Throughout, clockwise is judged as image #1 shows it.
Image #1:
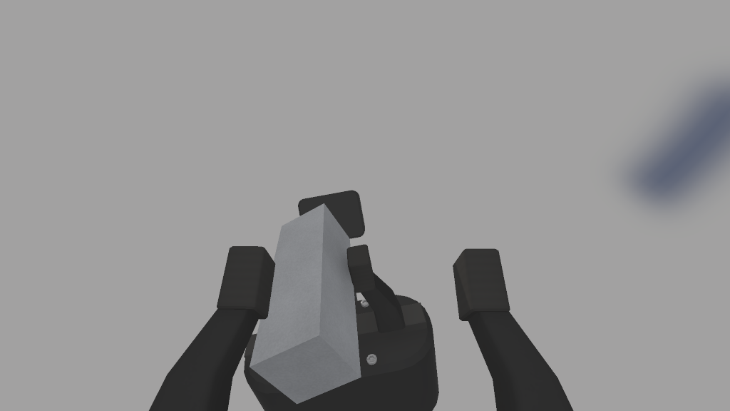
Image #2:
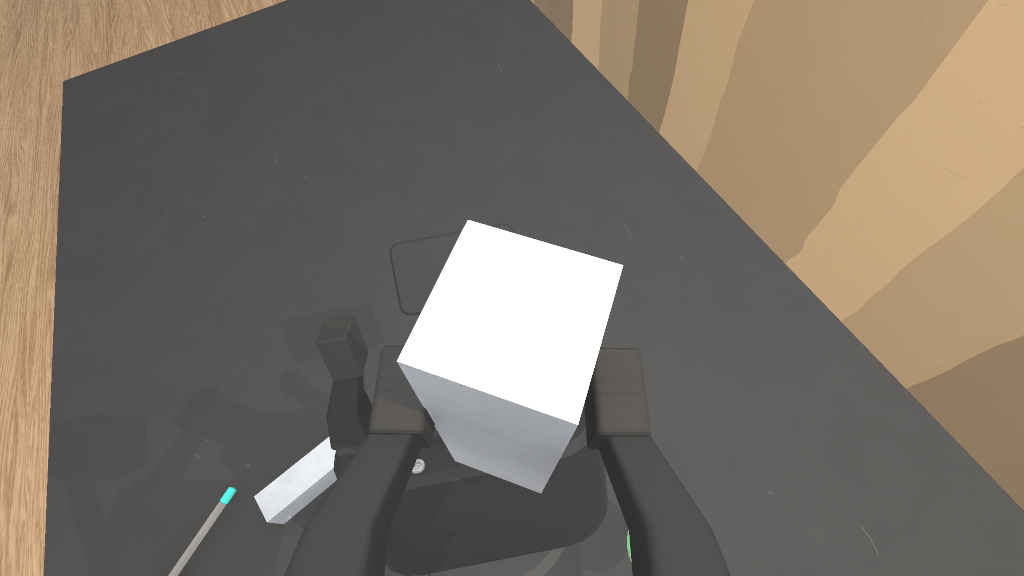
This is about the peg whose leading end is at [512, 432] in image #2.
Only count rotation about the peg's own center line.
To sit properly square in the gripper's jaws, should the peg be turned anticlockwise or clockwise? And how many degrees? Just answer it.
19° clockwise
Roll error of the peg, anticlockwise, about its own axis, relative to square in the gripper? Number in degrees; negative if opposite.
19
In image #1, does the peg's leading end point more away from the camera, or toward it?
toward
